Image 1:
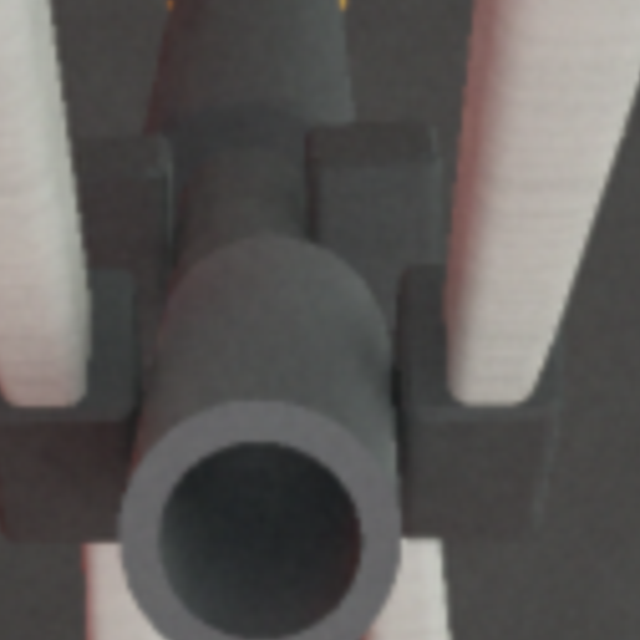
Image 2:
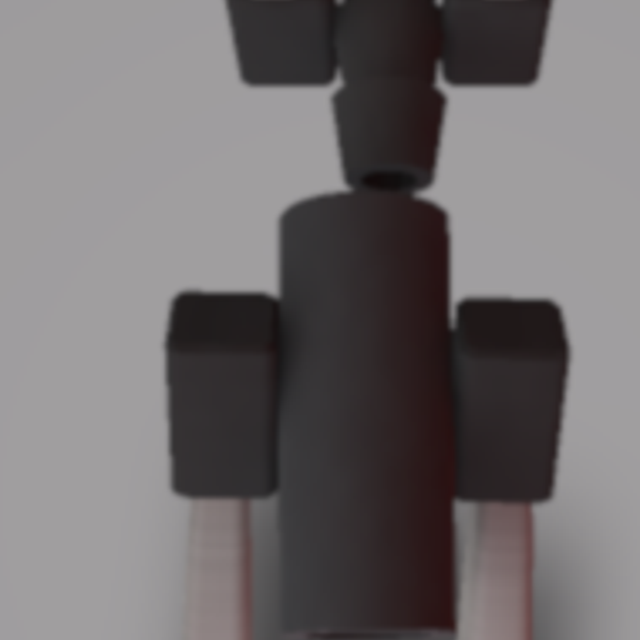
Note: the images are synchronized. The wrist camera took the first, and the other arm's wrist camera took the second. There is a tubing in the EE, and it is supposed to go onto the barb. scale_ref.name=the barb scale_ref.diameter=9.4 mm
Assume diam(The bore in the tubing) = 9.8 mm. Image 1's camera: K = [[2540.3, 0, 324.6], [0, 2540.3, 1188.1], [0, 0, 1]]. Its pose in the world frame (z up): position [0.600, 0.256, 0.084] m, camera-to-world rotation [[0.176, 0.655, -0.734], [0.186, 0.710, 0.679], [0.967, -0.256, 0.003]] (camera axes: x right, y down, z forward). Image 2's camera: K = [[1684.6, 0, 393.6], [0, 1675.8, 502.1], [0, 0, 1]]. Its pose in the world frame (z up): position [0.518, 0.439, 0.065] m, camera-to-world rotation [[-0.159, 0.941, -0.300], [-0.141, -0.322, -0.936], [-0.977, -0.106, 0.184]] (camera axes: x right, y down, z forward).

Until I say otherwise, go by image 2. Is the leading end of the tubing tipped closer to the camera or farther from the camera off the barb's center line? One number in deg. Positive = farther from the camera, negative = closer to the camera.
-1

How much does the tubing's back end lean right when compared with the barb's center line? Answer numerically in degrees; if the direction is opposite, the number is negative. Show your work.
Leading end at (364, 217)
30 mm back along its center line: (368, 592)
If it were straight, that would be at (362, 591)
The difference has a component of 5.7 px right
At about 13.08 px/mm, that's 5.7 / 13.08 = 0.4 mm
Its back end leans asin(0.4 / 30) = 1° that way, so its leading end points left
=> 1

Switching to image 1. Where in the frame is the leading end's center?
(272, 355)

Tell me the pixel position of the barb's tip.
(240, 335)

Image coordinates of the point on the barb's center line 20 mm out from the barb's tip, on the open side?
(235, 441)

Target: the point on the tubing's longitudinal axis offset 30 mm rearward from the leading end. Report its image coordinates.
(261, 520)

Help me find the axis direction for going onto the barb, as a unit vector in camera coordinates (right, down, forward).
[-0.01, -0.56, 0.83]

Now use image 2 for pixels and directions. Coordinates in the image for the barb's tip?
(388, 180)

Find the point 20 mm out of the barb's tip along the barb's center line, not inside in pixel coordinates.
(388, 424)

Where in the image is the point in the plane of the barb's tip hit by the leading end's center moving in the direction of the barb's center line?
(364, 179)

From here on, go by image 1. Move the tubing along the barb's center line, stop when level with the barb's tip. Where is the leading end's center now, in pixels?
(273, 339)

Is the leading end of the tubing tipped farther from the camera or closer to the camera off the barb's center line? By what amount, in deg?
Farther, 1 degree

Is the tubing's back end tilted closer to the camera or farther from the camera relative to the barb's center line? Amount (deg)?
Closer, 1 degree
